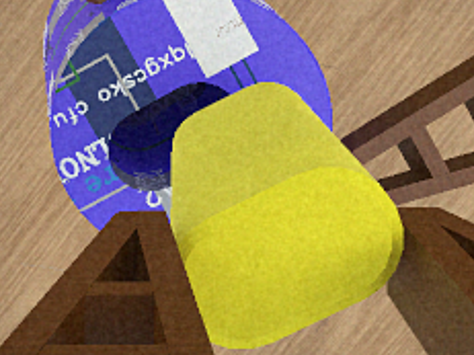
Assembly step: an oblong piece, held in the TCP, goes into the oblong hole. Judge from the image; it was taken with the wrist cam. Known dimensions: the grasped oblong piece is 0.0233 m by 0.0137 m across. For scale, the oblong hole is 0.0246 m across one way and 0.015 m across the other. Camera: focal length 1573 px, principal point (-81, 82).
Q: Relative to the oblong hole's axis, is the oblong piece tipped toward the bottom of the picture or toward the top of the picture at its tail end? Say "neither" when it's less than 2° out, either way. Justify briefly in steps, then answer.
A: Leading end at (240, 136)
50 mm back along its center line: (255, 177)
If it were straight, that would be at (291, 223)
The difference has a component of 44.2 px toward the top of the picture
At about 7.2 px/mm, that's 44.2 / 7.2 = 6.1 mm
Its tail end leans asin(6.1 / 50) = 7° that way, so its leading end points toward the bottom of the picture
=> Up
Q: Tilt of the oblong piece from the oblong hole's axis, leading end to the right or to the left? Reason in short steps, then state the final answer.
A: Leading end at (240, 136)
50 mm back along its center line: (255, 177)
If it were straight, that would be at (291, 223)
The difference has a component of 37.9 px to the left
At about 7.55 px/mm, that's 37.9 / 7.55 = 5.0 mm
Its tail end leans asin(5.0 / 50) = 6° that way, so its leading end points to the right
=> Right
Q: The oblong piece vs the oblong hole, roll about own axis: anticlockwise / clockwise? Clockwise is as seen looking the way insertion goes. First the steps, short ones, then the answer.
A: Across its leading end, its midline runs from (183, 164) to (297, 107)
Matched to the oblong hole, that would run from (184, 165) to (296, 106)
So it's rolled about 2° clockwise
=> Clockwise
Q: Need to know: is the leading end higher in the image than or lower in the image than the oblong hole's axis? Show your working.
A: Leading end at (240, 136), oblong hole at (174, 137)
Gap along the axis ≈ 15.2 mm
Pushed straight in, it lands at (228, 115)
Its miss has a component of 22.3 px toward the top of the picture
Scale that way ≈ 5.57 px/mm
Offset = 22.3 / 5.57 = 4.0 mm
=> Higher
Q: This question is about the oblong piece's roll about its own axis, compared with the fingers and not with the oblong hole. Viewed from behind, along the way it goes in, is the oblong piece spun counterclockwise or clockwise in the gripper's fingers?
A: counterclockwise
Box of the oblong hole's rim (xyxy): [107, 82, 241, 191]
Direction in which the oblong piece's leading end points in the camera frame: [0.16, -0.08, 0.98]
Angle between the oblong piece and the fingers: 9°
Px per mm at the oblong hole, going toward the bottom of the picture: 5.5
